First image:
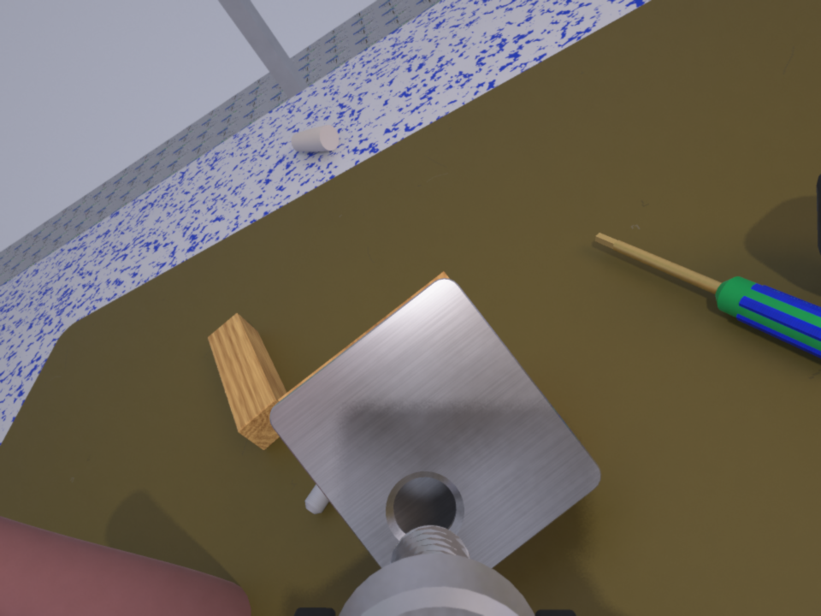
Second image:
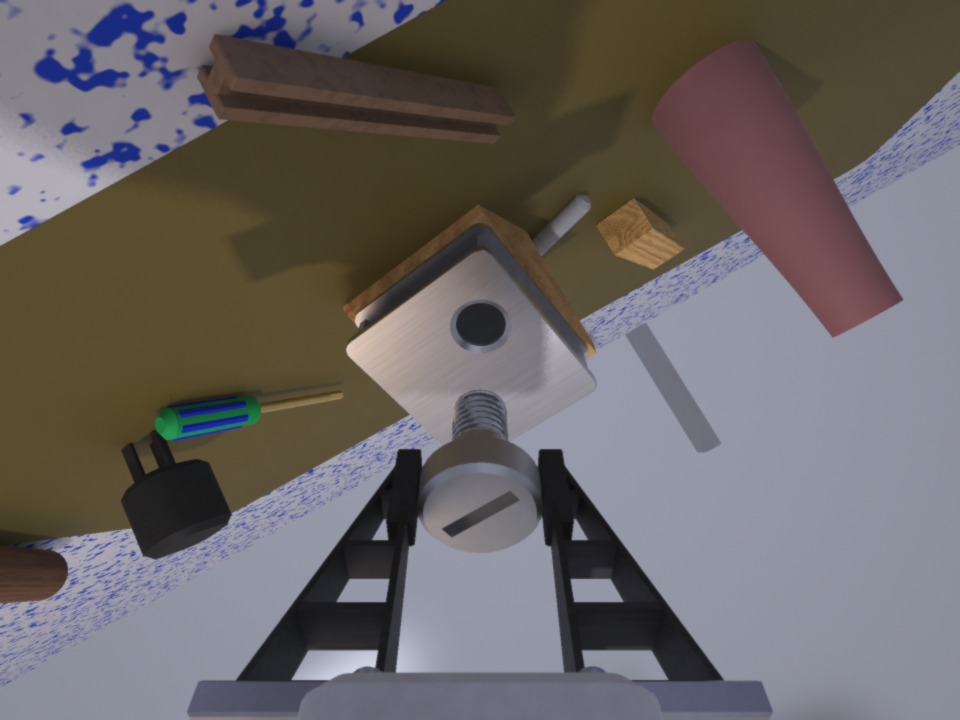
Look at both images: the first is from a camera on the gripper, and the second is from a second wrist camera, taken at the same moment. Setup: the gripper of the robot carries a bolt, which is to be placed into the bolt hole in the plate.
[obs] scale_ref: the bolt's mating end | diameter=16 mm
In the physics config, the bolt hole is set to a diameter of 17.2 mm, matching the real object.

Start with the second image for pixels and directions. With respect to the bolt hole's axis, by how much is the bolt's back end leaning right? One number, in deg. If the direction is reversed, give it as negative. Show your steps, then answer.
Leading end at (480, 410)
30 mm back along its center line: (480, 482)
If it were straight, that would be at (480, 482)
The difference has a component of 0.0 px right
At about 3.95 px/mm, that's 0.0 / 3.95 = 0.0 mm
Its back end leans asin(0.0 / 30) = 0° that way
Final answer: 0
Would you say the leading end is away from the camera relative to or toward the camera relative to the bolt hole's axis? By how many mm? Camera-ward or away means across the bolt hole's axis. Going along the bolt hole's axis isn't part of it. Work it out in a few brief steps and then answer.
The second image: leading end at (480, 410), bolt hole at (480, 327)
The first image: leading end at (430, 564), bolt hole at (424, 510)
Let g be the gap along the axis, d the offset away from the second image's camera, and s the offset to the right in the second image
s ≈ -0.3 mm
In the second image it looks 24.2 mm out along the axis: 0.5 g + 0.86 d = 24.2
In the first image it looks 9.7 mm out along the axis: 0.34 g - 0.94 d - 0.05 s = 9.7
Solving: g = 40.8 mm, d = 4.4 mm
Final answer: Away, 4.4 mm
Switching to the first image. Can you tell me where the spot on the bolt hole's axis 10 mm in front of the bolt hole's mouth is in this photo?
(425, 525)
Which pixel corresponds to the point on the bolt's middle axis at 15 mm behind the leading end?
(433, 605)
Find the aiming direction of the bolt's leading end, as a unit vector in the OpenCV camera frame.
[0.01, 0.01, 1.00]
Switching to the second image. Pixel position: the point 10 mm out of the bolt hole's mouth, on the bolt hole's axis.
(480, 342)
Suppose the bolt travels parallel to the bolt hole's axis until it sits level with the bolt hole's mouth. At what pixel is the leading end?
(480, 338)
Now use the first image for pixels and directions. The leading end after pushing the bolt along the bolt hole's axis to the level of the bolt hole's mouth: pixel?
(426, 494)
